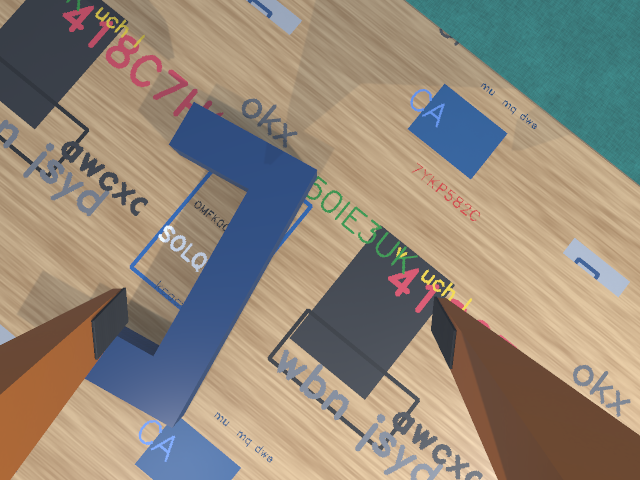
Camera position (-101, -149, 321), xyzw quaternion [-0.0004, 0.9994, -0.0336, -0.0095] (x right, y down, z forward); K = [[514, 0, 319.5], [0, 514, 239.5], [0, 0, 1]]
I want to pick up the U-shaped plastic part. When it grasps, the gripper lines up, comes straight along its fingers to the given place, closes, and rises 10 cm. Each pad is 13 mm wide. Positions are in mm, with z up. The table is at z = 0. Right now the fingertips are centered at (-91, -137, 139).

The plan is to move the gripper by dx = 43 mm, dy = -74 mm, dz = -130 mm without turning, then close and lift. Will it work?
No

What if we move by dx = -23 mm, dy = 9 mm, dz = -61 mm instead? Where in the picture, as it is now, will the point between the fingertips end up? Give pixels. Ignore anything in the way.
(336, 319)

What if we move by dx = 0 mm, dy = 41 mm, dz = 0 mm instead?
(280, 429)
